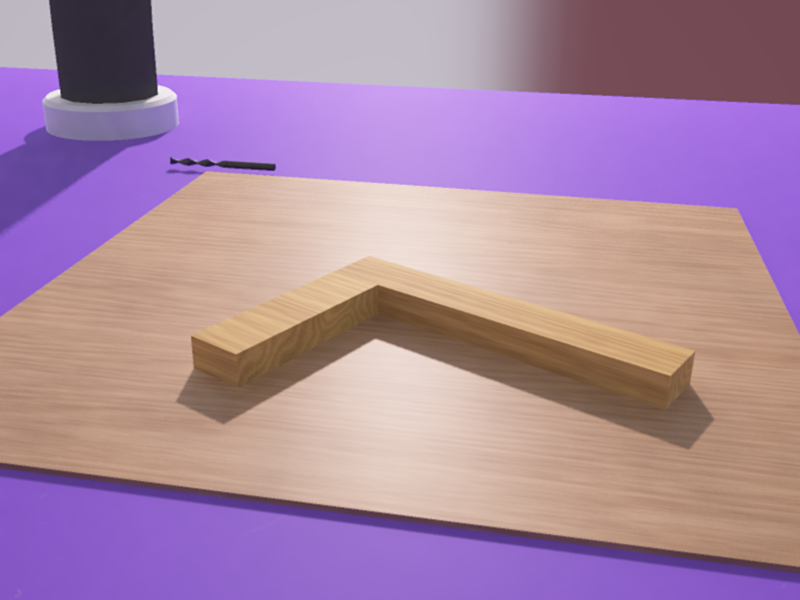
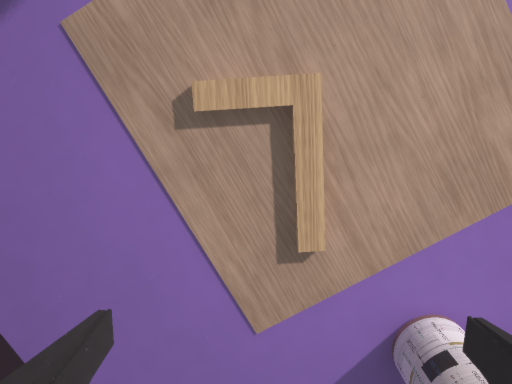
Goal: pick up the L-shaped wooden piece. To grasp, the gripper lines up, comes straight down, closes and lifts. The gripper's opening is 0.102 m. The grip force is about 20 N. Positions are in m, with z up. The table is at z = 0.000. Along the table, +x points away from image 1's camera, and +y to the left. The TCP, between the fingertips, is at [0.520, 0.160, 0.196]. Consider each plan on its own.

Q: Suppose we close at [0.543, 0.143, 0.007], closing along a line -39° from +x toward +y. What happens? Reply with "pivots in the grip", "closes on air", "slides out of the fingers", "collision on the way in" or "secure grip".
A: secure grip

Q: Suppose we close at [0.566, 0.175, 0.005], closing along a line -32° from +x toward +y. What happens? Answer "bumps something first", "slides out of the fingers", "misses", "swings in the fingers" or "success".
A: success

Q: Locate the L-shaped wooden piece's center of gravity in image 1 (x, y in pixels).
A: [426, 323]

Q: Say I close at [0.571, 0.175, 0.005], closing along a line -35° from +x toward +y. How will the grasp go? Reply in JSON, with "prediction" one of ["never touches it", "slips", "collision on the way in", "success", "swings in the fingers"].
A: {"prediction": "success"}

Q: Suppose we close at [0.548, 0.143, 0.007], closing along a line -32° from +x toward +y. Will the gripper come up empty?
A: No.

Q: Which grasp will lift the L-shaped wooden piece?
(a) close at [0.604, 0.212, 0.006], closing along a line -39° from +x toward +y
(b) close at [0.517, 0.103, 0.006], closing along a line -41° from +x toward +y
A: (b)

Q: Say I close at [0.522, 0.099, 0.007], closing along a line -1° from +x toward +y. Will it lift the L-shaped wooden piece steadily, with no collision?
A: No

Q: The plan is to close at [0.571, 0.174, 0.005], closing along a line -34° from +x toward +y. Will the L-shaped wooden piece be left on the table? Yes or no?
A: No
